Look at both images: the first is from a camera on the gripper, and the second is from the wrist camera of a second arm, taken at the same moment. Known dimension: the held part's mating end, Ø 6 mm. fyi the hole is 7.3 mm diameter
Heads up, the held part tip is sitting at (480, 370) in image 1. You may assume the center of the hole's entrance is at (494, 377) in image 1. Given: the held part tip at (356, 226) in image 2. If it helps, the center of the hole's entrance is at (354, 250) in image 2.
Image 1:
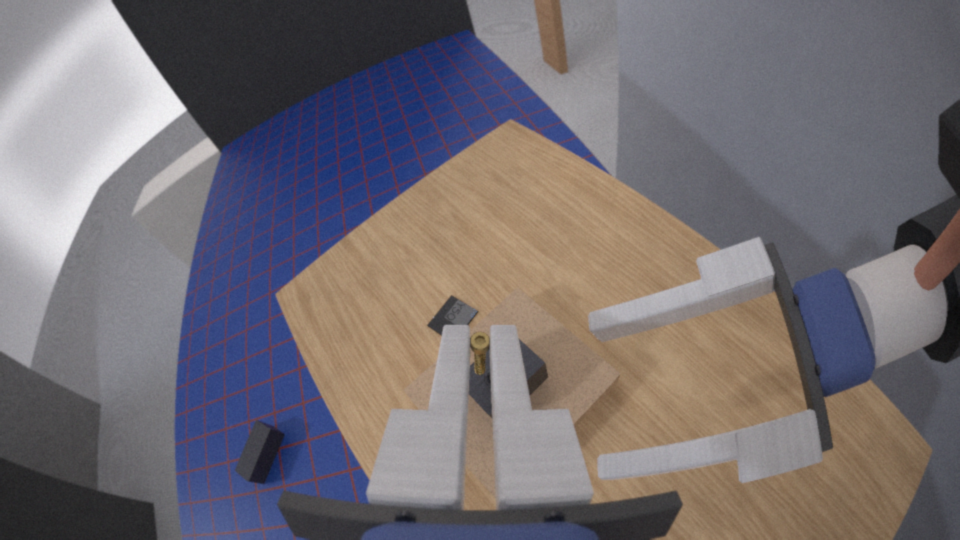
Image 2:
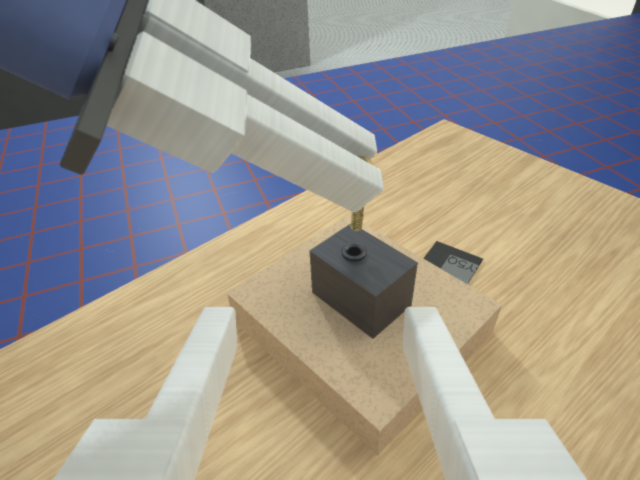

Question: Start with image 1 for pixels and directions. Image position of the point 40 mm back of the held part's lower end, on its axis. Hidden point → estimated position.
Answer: (480, 342)

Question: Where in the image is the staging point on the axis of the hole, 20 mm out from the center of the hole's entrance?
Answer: (487, 366)

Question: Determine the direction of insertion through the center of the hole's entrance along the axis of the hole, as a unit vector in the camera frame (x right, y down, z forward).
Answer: [0.22, 0.53, 0.82]

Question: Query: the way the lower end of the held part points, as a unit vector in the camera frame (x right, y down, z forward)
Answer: [0.00, 0.55, 0.84]

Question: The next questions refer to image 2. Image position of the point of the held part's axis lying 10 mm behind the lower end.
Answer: (357, 213)

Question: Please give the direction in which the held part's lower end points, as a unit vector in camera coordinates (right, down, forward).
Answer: [0.02, 0.59, 0.81]

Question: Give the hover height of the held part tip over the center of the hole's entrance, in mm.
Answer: 9.8 mm

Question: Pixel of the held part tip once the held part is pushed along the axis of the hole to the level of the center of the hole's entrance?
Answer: (356, 241)

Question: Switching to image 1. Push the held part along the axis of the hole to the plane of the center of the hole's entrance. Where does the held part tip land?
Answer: (483, 375)

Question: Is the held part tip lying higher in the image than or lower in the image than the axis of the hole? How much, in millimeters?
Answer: Higher, 1.7 mm

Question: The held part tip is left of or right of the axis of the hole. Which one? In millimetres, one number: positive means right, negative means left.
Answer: -6.2

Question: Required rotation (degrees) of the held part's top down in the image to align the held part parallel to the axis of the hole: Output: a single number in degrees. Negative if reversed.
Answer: 0

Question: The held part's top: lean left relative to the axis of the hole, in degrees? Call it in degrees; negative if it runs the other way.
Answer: -13
